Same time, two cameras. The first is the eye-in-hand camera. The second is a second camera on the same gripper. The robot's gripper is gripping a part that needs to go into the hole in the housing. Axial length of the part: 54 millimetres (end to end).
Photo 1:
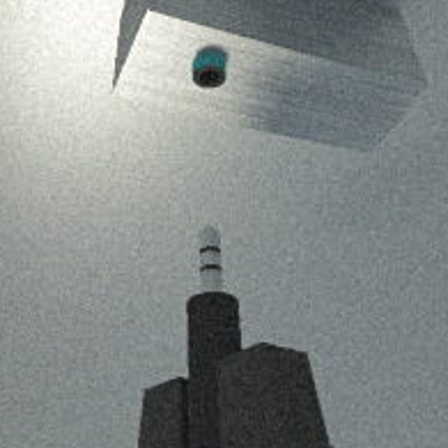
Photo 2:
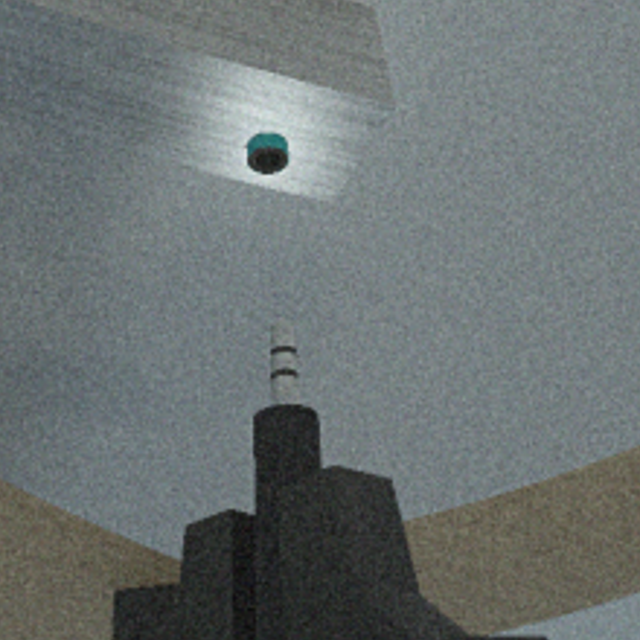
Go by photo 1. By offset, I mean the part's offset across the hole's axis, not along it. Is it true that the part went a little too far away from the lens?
Yes
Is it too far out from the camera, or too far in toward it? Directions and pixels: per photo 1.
Too far out from the camera, 3.2 mm.
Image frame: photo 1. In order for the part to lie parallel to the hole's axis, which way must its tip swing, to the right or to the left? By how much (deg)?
0.3 degrees right
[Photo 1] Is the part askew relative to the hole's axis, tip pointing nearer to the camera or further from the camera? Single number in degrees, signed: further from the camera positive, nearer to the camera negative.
+0.7
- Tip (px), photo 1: [209, 230]
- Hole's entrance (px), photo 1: [209, 76]
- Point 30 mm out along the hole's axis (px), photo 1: [214, 200]
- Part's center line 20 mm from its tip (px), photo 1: [214, 336]
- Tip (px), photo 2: [282, 325]
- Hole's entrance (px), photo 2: [267, 160]
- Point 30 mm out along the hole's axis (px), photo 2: [273, 313]
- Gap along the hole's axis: 34.1 mm
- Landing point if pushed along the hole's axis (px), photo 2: [274, 146]
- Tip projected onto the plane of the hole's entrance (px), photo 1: [203, 88]
